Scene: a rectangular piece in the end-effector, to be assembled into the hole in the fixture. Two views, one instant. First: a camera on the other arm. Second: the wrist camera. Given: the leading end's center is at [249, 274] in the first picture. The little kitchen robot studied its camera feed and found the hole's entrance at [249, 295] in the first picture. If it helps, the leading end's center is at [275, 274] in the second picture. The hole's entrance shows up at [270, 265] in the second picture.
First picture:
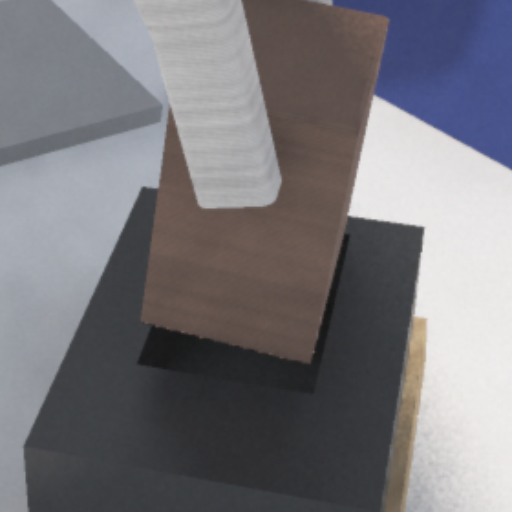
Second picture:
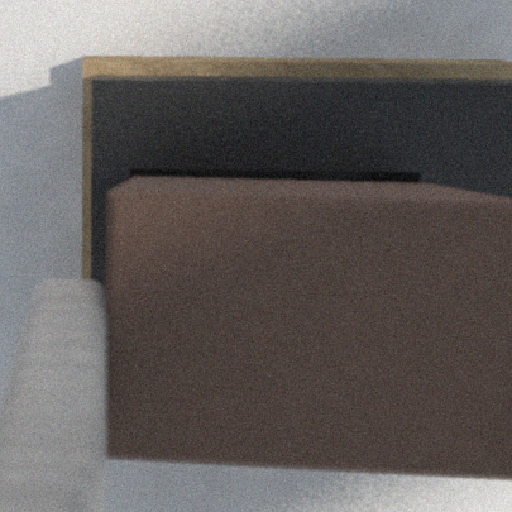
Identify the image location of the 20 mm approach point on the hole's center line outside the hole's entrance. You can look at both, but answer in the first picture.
[253, 200]
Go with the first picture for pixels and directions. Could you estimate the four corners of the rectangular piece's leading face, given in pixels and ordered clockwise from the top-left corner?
[201, 198], [340, 230], [305, 363], [146, 323]
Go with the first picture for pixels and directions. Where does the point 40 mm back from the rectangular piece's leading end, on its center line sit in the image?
[285, 66]
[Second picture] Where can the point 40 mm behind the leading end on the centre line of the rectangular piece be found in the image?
[309, 330]
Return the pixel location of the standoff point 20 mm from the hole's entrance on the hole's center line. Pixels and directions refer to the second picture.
[294, 301]
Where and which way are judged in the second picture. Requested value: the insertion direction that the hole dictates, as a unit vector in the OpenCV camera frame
[0.02, -0.19, 0.98]
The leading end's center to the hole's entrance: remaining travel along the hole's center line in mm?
4.6 mm
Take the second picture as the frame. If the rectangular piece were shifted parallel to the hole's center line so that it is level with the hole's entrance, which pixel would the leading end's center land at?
[270, 266]
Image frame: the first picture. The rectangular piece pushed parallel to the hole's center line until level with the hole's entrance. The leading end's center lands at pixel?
[248, 295]
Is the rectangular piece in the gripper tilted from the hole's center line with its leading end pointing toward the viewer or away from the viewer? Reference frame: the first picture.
toward
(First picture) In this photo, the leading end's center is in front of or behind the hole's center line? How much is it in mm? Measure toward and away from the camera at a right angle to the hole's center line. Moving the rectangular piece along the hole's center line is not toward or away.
0.0 mm
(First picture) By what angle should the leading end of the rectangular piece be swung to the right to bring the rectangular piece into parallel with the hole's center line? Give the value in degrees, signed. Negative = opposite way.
+6
